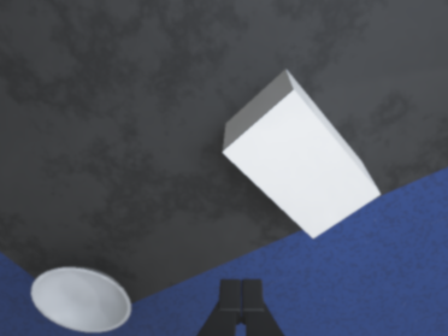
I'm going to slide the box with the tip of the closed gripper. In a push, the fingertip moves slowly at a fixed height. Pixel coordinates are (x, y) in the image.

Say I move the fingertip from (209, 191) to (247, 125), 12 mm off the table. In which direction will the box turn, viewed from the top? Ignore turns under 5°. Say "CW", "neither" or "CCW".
CW
